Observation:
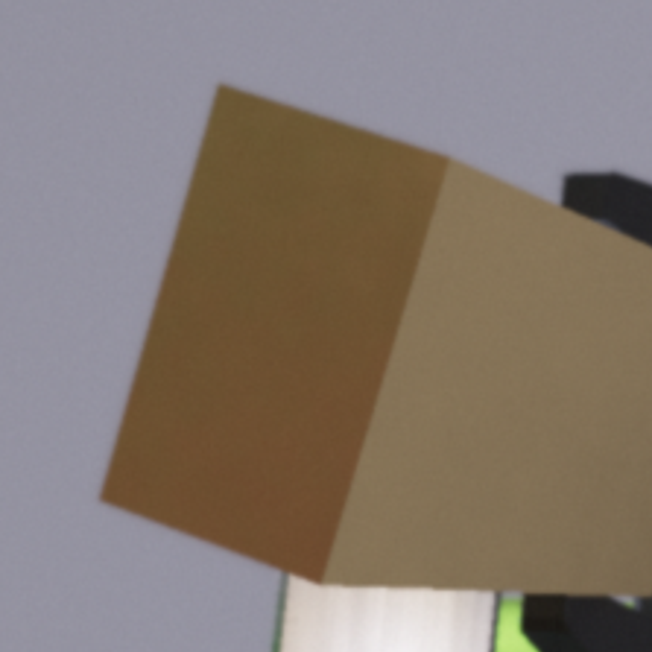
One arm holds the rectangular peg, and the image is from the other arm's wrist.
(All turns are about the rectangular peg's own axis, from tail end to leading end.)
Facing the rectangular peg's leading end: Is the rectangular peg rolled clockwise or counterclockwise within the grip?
clockwise

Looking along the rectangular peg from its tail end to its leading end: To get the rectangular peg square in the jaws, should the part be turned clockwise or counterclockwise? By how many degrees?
clockwise, 18 degrees

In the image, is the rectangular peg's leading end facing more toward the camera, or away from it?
toward
